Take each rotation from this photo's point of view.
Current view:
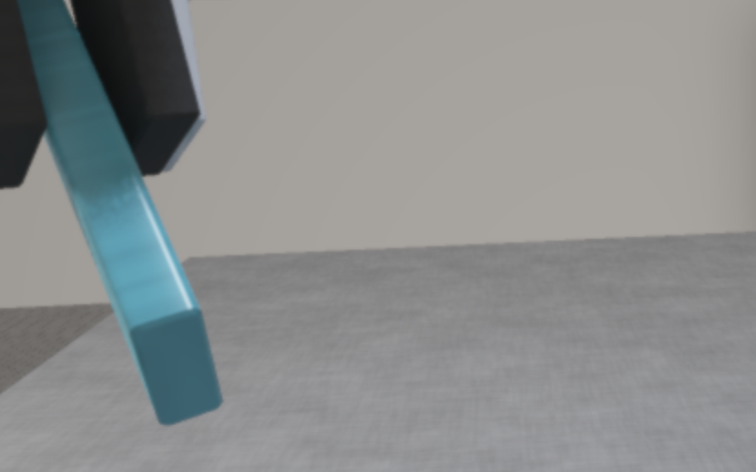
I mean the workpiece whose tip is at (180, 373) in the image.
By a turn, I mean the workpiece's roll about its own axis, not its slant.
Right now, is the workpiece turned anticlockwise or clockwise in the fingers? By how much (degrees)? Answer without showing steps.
15° anticlockwise
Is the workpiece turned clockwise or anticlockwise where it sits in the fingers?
Anticlockwise
